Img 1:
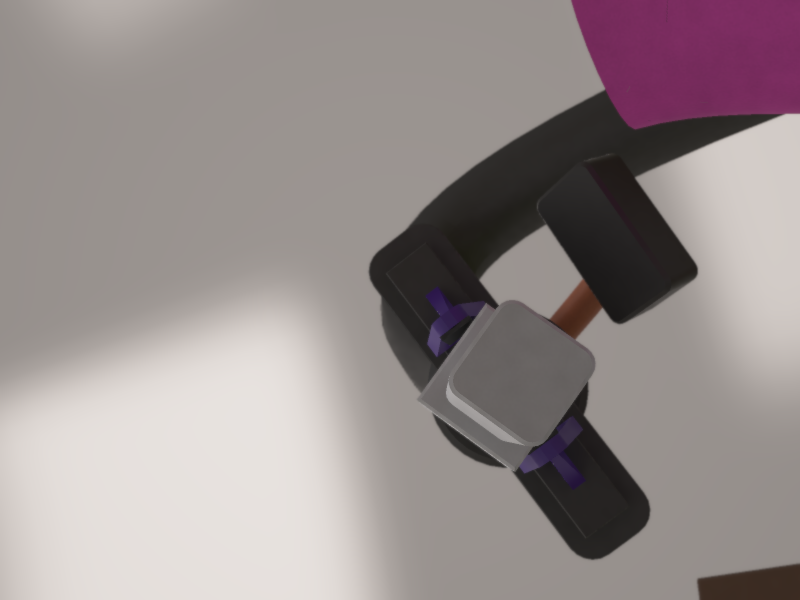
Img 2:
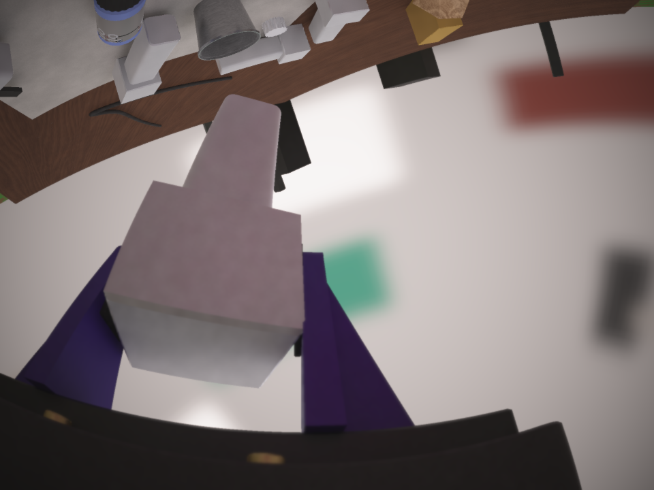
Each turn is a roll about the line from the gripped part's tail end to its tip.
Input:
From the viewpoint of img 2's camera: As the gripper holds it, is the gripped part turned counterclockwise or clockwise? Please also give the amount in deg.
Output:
clockwise, 17 degrees
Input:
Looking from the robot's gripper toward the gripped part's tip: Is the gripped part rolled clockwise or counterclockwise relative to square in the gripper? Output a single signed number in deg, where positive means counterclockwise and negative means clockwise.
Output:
-17
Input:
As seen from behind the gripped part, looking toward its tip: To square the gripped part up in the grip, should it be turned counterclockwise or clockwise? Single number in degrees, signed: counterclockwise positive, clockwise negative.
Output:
17
